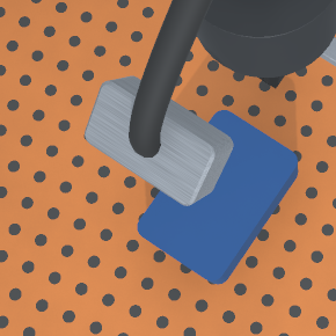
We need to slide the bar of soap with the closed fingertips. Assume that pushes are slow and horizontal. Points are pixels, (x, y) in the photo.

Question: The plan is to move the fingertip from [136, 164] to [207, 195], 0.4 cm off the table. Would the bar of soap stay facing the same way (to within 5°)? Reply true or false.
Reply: true
